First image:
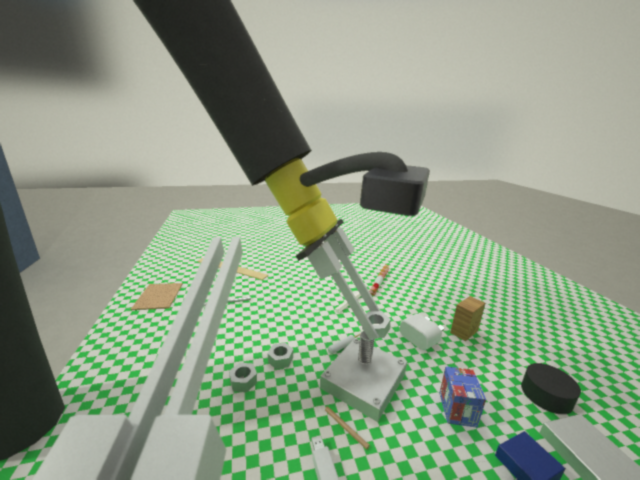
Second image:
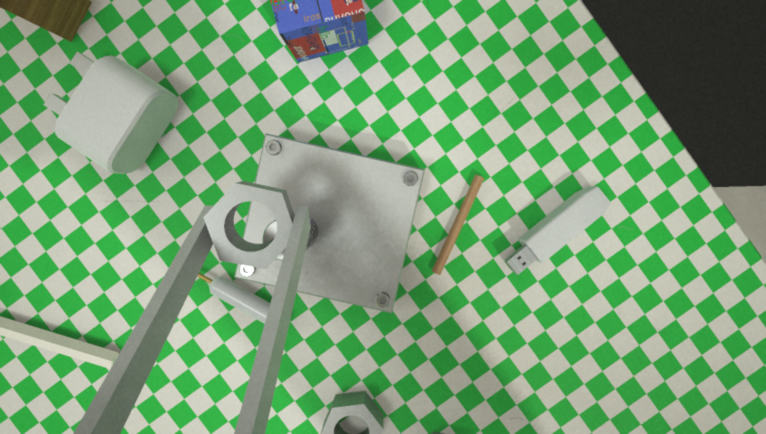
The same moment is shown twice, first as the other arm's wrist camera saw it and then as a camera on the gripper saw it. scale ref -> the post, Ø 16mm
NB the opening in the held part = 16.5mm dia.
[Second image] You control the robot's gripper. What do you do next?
Swing the held part's tail end 7° toward the top of the picture and 6° away from the viewer, pivoting on its leading end. Shift the held part 9 mm toward the bottom of the picture and 6 mm toward the viewer. Then guide it straight on.
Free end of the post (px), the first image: (367, 334)
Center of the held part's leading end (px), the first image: (376, 329)
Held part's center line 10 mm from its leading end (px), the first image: (376, 322)
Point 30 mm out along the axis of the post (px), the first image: (370, 311)
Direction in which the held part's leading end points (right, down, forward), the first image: [0.10, 0.89, 0.45]
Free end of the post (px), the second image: (283, 239)
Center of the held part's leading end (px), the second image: (257, 220)
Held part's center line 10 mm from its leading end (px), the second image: (252, 225)
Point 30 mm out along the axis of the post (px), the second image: (257, 250)
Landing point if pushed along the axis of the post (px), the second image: (261, 220)
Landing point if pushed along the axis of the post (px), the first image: (375, 332)
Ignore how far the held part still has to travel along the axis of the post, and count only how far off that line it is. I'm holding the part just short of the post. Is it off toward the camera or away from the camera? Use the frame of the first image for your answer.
It's off away from the camera.
